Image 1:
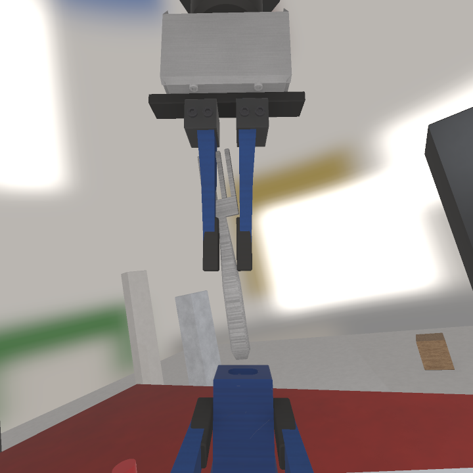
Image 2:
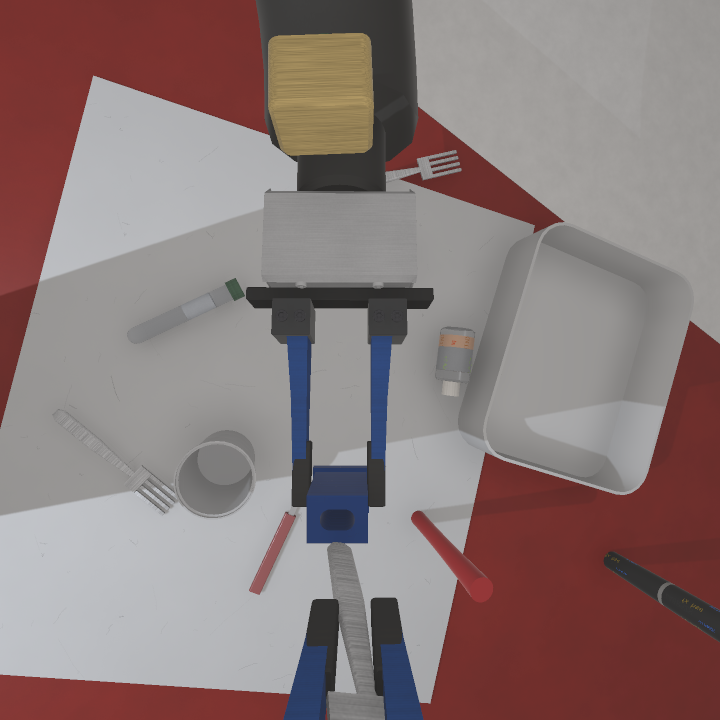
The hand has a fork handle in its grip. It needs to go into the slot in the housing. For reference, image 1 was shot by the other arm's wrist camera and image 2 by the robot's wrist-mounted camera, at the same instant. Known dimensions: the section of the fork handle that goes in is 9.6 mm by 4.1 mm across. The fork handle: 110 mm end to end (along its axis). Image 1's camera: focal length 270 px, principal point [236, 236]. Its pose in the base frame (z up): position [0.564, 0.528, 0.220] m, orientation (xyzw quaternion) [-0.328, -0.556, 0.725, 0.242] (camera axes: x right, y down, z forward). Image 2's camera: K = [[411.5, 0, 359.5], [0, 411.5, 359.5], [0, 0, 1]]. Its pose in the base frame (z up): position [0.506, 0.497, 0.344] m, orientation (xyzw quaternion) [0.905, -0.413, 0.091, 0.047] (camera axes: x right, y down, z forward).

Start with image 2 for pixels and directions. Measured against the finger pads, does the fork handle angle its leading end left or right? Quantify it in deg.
left, 8 degrees
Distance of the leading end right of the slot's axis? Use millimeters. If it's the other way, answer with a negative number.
1.6
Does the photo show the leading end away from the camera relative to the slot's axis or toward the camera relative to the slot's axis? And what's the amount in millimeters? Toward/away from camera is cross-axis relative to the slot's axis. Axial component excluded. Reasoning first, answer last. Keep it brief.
Image 2: leading end at [338, 545], slot at [337, 520]
Image 1: leading end at [241, 358], slot at [243, 371]
Let g be the gap along the axis, d the offset away from image 2's camera, and s the offset to the right in image 2
s ≈ 1.6 mm
In image 2 it looks 9.2 mm out along the axis: 0.36 g + 0.93 d - 0.01 s = 9.2
In image 1 it looks 5.5 mm out along the axis: 0.95 g + 0.3 d + 0.04 s = 5.5
Solving: g = 3.0 mm, d = 8.8 mm
So: away, 8.8 mm
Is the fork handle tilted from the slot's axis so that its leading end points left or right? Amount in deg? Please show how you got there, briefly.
Leading end at [338, 545]
50 mm back along its center line: [354, 632]
If it were straight, that would be at [330, 627]
The difference has a component of 25.2 px right
At about 3.65 px/mm, that's 25.2 / 3.65 = 6.9 mm
Its tail end leans asin(6.9 / 50) = 8° that way, so its leading end points left
So: left, 8 degrees
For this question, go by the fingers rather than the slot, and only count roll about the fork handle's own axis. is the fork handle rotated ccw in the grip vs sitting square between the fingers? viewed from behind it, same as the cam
no
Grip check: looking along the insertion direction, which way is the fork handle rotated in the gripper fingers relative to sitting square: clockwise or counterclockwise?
Clockwise
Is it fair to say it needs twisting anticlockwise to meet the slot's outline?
Yes
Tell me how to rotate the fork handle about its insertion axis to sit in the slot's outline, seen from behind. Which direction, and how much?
Counterclockwise, 12 degrees
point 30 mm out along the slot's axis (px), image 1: [242, 303]
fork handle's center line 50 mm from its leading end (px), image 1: [227, 257]
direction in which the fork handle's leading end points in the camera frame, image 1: [0.14, 0.97, -0.19]
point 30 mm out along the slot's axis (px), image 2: [332, 555]
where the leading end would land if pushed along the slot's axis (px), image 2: [338, 542]
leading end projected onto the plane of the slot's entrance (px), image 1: [242, 365]
